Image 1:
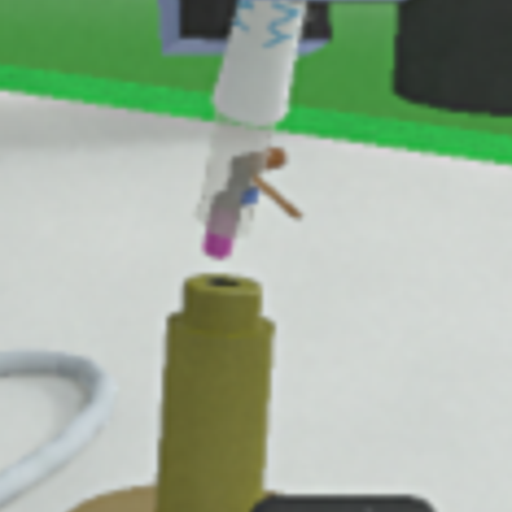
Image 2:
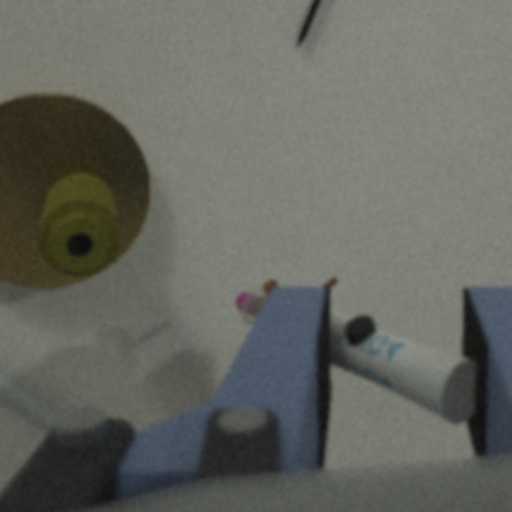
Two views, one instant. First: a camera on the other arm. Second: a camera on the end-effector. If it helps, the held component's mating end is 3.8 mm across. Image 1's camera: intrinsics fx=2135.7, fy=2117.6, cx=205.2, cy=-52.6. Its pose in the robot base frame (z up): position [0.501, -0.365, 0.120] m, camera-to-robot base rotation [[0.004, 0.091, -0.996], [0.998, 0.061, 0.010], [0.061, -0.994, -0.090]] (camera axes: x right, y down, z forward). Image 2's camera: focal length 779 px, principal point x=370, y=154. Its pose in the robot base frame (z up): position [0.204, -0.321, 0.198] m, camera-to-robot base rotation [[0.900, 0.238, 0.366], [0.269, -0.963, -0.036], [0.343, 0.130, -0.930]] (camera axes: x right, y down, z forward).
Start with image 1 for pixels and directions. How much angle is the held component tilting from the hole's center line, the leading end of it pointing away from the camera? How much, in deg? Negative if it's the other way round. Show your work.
If it were straight, the held component would be seen about 77° from end-on
It's seen about 56° from end-on
Its back end leans 77 - 56 = 21° towards the camera, so its leading end points away from the camera
=> +21
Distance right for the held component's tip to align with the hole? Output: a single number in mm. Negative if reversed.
+1.1
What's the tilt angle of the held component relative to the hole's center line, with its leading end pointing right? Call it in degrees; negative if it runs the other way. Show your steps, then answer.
Leading end at x=216, y=250
30 mm back along its center line: x=263, y=42
If it were straight, that would be at x=231, y=11
The difference has a component of 32.9 px right
At about 8.39 px/mm, that's 32.9 / 8.39 = 3.9 mm
Its back end leans asin(3.9 / 30) = 7° that way, so its leading end points left
=> -7
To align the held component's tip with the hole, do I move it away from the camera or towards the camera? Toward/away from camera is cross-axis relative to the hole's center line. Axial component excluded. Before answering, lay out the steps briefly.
Image 1: leading end at x=216, y=250, hole at x=223, y=282
Image 2: leading end at x=243, y=301, hole at x=79, y=245
Let g be the gap along the axis, d the offset away from image 1's camera, and s the offset to the right in image 1
s ≈ -1.1 mm
In image 1 it looks 3.8 mm out along the axis: 0.97 g + 0.24 d = 3.8
In image 2 it looks 28.8 mm across the axis (right is positive): -0.97 d + 0.25 s = 28.8
Solving: g = 11.3 mm, d = -30.0 mm
=> away
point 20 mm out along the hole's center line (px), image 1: x=232, y=140
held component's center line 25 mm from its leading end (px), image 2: x=328, y=336
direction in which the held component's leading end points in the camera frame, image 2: [-0.67, -0.09, 0.74]
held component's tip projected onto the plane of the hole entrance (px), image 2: x=232, y=283
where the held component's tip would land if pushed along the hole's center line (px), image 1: x=210, y=341
